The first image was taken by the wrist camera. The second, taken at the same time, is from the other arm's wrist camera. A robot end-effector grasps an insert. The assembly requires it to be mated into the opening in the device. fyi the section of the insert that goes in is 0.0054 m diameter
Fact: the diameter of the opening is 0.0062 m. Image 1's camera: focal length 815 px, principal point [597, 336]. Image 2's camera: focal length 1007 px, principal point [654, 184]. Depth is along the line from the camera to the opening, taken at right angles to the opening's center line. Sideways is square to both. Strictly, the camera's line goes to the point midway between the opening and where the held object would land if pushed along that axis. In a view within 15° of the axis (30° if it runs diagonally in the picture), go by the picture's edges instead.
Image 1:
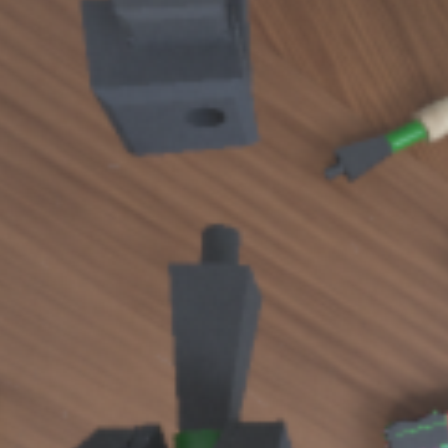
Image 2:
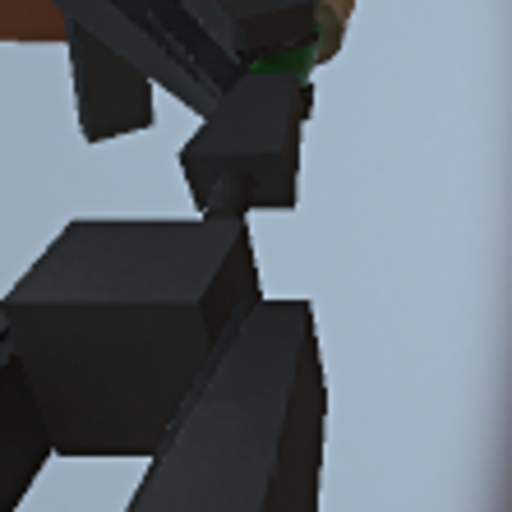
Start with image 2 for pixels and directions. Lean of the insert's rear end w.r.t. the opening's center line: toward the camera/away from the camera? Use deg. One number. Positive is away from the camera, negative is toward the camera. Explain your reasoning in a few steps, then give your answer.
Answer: Tip at [223, 221]
30 mm back along its center line: [271, 96]
If it were straight, that would be at [282, 125]
The difference has a component of 21.0 px toward the camera
At about 5.26 px/mm, that's 21.0 / 5.26 = 4.0 mm
Its rear end leans asin(4.0 / 30) = 8° that way, so its tip points away from the camera
=> -8
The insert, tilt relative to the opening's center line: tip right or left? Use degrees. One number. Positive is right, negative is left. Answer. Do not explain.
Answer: +7
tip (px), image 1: [221, 231]
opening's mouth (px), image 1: [205, 117]
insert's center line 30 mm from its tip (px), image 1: [209, 420]
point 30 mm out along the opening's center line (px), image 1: [232, 290]
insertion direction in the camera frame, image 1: [-0.24, -0.95, 0.22]
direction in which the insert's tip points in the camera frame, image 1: [-0.07, -0.95, 0.29]
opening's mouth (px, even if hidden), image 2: [170, 309]
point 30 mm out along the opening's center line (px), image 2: [246, 187]
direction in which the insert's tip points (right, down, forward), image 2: [0.06, 0.65, -0.76]
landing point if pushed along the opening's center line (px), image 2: [168, 308]
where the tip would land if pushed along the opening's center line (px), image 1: [204, 117]
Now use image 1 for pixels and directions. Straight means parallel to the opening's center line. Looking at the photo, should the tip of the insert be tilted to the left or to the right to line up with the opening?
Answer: To the left.
